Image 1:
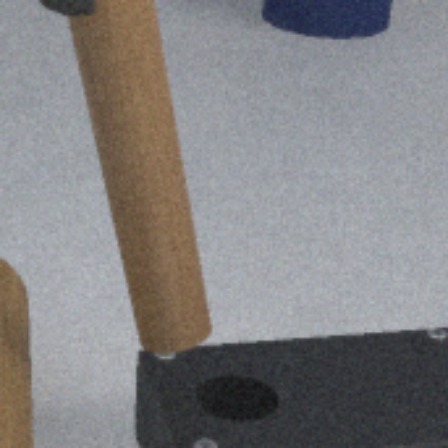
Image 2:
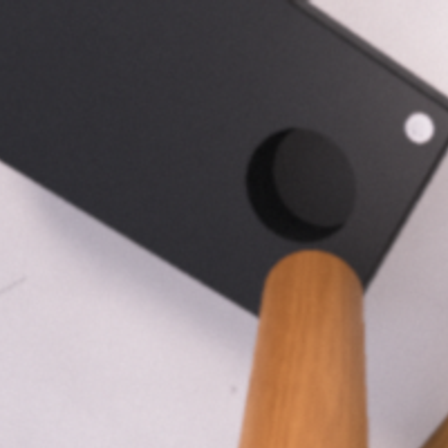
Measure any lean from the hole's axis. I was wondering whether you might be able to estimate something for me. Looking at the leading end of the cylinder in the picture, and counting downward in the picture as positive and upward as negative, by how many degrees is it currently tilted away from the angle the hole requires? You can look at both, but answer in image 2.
-11°

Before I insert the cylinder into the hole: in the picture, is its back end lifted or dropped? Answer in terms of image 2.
Dropped

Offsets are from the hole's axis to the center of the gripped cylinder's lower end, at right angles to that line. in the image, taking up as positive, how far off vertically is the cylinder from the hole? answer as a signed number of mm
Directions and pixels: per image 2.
-18 mm

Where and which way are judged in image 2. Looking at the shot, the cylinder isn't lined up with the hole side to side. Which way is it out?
Right

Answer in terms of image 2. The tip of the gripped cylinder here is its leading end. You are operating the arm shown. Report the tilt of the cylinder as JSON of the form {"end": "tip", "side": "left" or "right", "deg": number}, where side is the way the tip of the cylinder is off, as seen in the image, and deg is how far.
{"end": "tip", "side": "left", "deg": 8}
